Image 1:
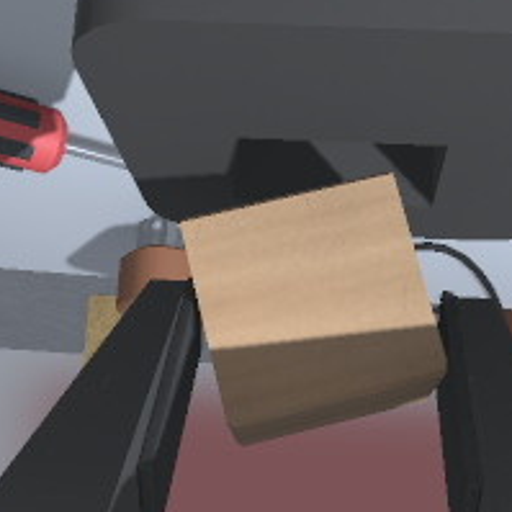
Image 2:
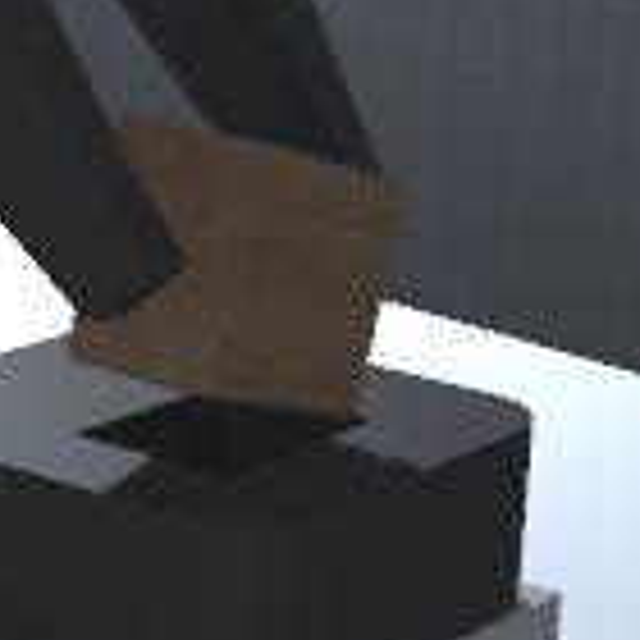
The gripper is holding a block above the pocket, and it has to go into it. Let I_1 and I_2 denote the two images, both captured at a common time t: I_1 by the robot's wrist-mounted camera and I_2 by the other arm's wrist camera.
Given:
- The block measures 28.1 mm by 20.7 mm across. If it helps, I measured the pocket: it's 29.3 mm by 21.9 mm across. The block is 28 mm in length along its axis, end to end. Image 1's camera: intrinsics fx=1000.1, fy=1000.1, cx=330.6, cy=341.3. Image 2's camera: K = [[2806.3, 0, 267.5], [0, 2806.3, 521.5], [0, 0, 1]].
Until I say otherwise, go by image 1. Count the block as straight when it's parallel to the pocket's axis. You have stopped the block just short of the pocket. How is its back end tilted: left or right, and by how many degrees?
Right, 17°
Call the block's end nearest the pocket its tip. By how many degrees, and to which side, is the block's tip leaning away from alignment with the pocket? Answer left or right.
17 degrees, left
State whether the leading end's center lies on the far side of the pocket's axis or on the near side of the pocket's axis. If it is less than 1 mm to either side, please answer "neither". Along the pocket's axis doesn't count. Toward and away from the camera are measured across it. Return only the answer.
Far side
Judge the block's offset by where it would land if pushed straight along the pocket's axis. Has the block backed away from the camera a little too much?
Yes
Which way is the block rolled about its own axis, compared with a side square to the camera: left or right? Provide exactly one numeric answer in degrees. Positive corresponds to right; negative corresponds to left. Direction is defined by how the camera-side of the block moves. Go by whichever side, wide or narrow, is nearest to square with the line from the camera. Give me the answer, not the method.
4
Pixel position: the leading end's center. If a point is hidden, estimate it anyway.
(287,220)
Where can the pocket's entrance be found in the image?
(332,174)
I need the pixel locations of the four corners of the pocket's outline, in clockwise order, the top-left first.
(216,136), (447,146), (432,207), (233,199)
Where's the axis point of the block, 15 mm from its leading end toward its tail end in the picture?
(313,322)
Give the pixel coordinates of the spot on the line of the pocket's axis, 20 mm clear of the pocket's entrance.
(325,315)
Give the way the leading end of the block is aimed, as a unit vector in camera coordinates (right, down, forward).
[-0.25, -0.95, 0.21]
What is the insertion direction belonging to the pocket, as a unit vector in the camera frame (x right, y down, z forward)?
[0.04, -0.97, 0.22]
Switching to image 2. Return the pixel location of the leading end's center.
(211,390)
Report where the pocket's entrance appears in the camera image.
(225,426)
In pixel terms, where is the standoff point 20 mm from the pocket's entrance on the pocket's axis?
(233,257)
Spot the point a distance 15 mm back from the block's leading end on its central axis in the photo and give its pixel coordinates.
(241,260)
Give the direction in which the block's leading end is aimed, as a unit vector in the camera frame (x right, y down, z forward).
[-0.23, 0.97, 0.09]
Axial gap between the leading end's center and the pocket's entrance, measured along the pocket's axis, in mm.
6.0 mm
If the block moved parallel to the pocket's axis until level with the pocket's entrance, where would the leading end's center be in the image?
(209,442)
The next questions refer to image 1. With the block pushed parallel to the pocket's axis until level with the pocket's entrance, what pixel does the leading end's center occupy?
(289,178)
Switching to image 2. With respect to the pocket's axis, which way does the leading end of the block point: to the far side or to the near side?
Near side
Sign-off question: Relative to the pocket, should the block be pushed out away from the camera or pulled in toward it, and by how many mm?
Out away from the camera, 6.1 mm
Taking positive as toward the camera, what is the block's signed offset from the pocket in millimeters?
+6.1 mm
